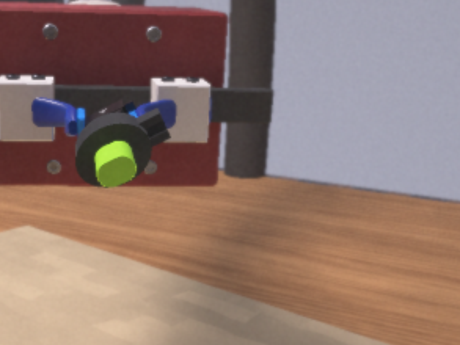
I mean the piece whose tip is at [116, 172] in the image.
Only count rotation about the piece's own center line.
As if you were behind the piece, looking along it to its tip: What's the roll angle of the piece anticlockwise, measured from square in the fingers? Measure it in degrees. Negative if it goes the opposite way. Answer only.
-27

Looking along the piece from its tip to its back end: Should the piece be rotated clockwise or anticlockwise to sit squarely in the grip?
Clockwise
